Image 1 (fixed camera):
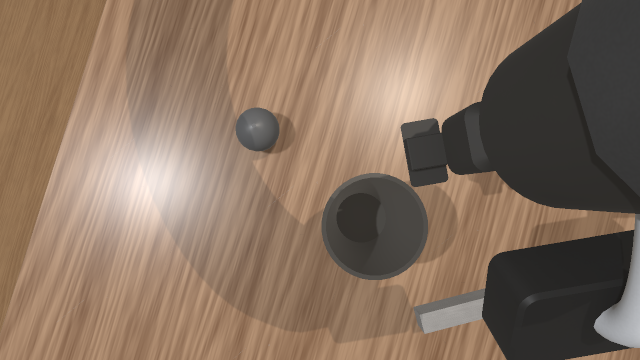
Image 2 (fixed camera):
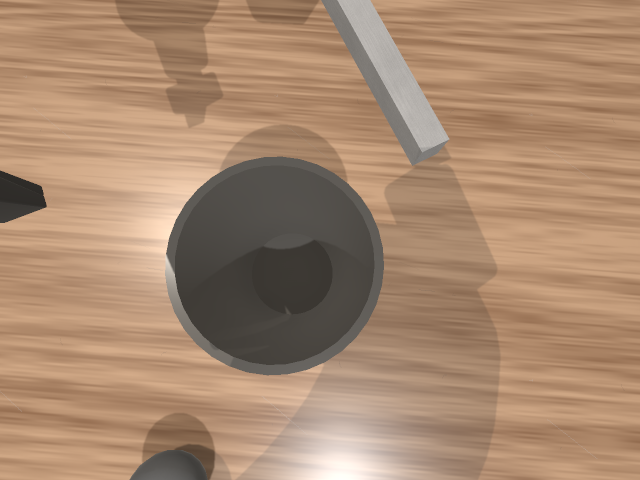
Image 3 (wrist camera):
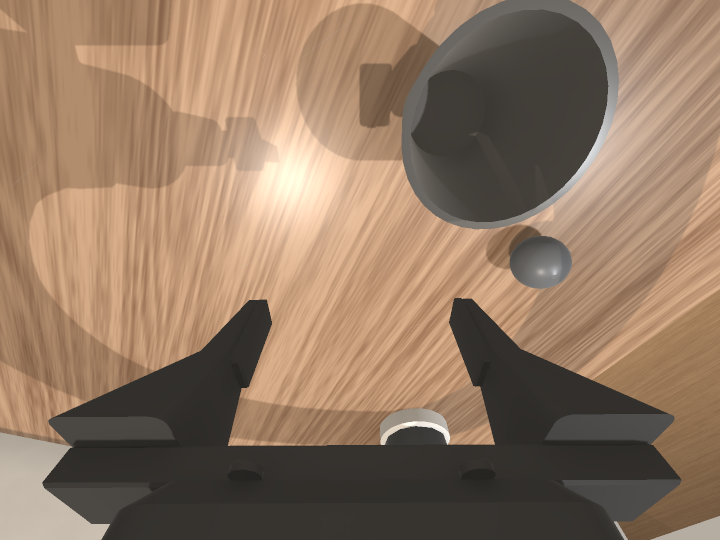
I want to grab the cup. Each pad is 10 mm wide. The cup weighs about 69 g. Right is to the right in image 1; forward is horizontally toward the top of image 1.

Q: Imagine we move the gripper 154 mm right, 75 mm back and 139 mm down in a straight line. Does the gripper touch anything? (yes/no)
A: no
